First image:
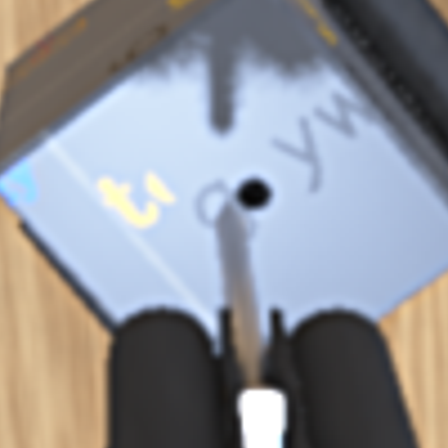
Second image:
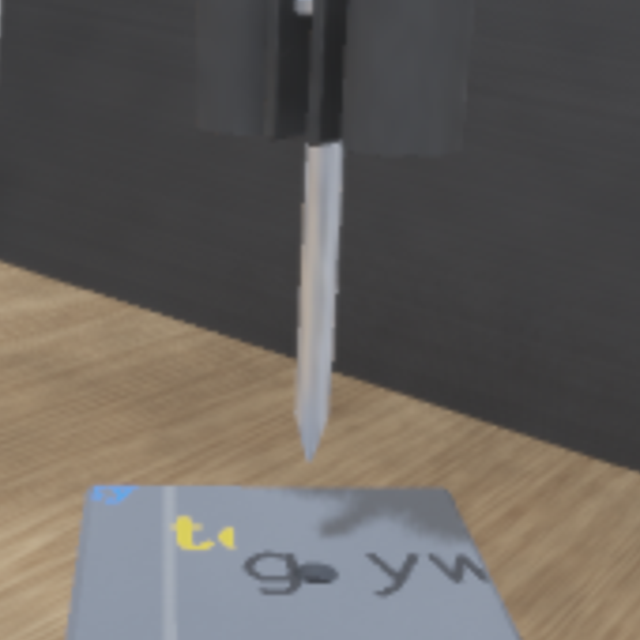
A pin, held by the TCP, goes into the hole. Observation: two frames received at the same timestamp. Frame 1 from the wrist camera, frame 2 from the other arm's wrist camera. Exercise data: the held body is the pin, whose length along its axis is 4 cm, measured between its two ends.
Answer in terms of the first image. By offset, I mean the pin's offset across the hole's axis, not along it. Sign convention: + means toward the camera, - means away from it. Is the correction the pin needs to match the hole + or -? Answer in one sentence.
The correction is -.

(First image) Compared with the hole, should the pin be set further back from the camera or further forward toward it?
Further back

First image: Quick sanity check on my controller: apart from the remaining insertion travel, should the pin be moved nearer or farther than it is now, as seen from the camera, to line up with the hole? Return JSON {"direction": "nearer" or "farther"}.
{"direction": "farther"}

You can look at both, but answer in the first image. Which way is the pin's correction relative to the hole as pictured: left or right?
Right
